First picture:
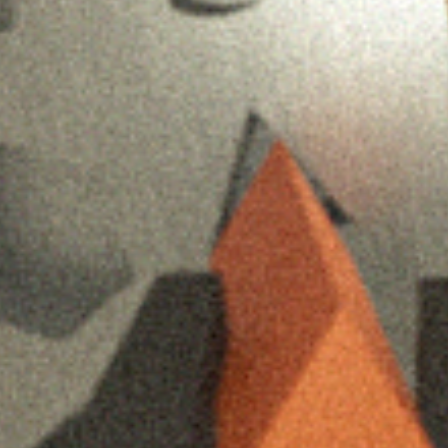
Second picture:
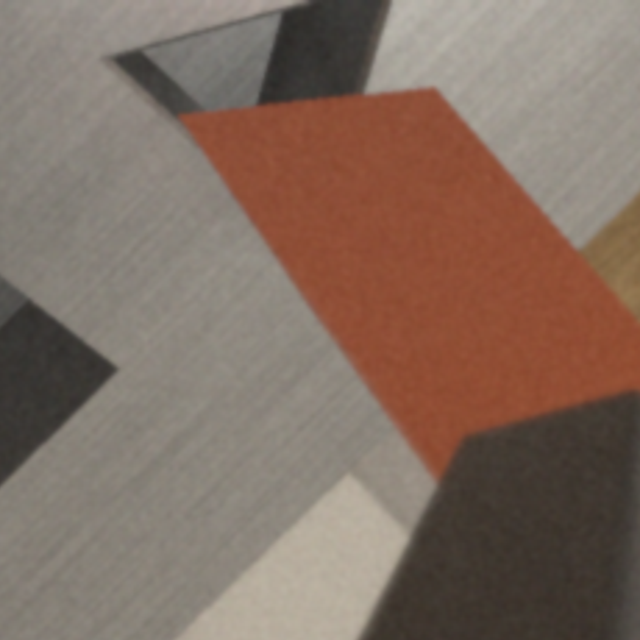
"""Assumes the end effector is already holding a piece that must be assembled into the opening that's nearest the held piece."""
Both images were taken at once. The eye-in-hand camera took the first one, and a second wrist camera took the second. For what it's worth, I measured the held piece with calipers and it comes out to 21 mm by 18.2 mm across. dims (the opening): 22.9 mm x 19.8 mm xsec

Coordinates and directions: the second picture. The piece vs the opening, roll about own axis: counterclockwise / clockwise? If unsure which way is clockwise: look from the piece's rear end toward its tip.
clockwise

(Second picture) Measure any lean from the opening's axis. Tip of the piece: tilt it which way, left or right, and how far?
5° to the right

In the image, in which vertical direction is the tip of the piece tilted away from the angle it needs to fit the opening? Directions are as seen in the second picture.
Up

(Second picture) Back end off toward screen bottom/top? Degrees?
Toward screen bottom, 7°

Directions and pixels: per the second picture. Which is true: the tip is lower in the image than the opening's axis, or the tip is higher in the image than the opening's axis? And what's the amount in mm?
lower, 2.3 mm

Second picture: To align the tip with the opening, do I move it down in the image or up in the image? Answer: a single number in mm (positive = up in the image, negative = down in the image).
2.3
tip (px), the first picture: [279, 217]
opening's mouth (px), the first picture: [271, 197]
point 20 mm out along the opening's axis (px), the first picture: [257, 229]
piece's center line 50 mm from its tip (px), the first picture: [306, 313]
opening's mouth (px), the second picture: [274, 100]
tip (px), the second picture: [308, 170]
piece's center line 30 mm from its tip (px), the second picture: [469, 380]
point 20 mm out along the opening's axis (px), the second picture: [348, 201]
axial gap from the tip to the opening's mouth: 8.8 mm
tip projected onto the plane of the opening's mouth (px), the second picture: [276, 127]
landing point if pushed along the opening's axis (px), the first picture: [284, 204]
